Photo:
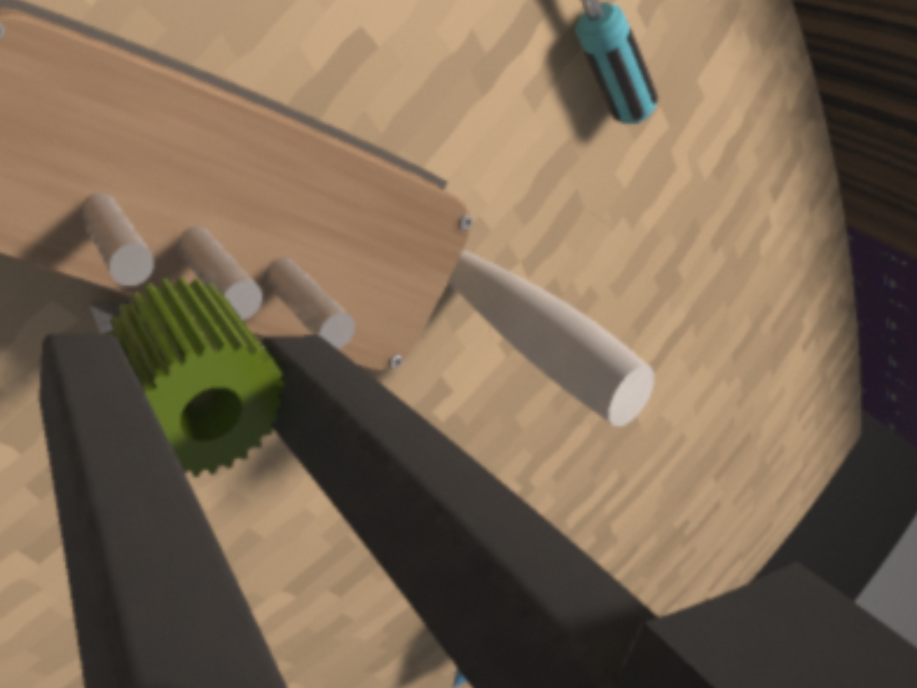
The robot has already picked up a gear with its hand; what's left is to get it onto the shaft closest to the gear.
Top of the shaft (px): (131, 264)
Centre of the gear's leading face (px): (170, 340)
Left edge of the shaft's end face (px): (109, 265)
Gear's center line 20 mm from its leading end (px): (205, 403)
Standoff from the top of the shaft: 29.9 mm
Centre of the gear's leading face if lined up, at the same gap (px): (170, 329)
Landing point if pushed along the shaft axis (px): (132, 274)
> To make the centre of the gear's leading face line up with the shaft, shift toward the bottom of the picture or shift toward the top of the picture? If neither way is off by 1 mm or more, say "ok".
Up
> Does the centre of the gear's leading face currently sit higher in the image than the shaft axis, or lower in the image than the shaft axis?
Lower
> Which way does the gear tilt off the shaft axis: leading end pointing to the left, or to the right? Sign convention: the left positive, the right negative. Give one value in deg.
1
